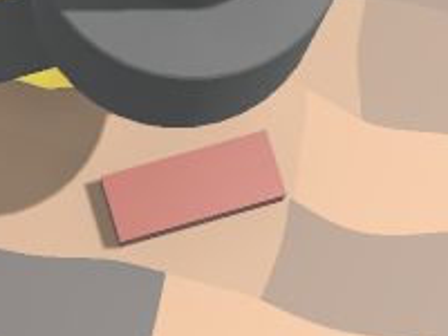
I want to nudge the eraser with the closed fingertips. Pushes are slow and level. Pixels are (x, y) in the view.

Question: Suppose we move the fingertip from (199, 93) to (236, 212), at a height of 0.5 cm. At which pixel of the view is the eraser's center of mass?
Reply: (192, 189)

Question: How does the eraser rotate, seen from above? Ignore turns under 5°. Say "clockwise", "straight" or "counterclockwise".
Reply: clockwise
